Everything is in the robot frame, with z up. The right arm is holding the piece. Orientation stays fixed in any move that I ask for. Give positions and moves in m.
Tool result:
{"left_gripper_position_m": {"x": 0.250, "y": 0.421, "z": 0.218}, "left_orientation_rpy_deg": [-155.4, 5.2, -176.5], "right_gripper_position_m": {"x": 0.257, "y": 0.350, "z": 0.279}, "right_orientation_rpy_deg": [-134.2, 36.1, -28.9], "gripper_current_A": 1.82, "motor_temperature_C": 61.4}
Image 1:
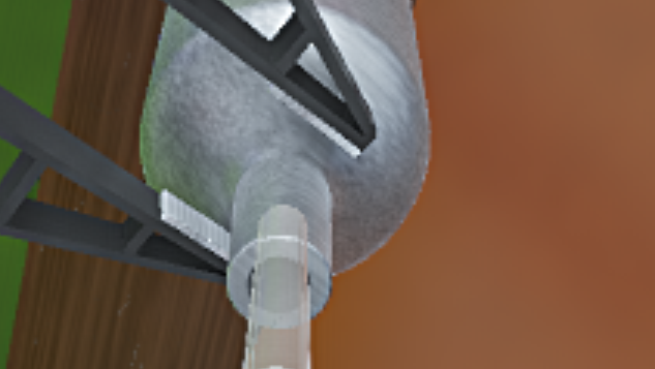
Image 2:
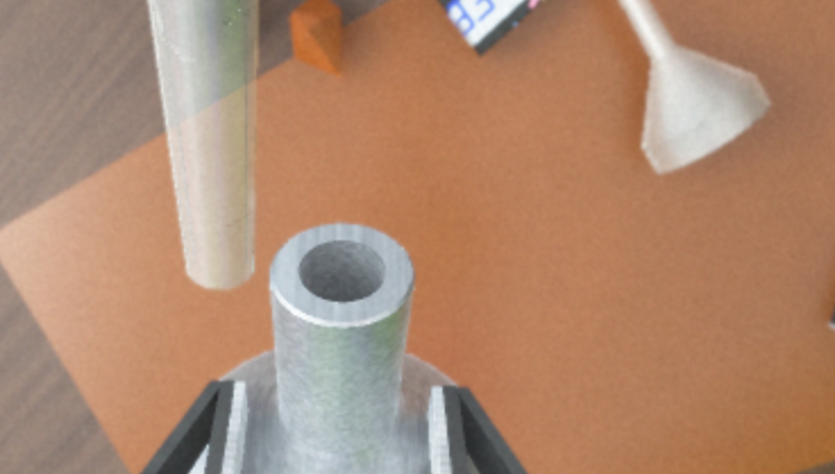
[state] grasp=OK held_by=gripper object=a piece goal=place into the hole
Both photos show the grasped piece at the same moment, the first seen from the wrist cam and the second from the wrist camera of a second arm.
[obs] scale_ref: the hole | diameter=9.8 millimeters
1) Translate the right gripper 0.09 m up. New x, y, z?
{"x": 0.257, "y": 0.350, "z": 0.369}
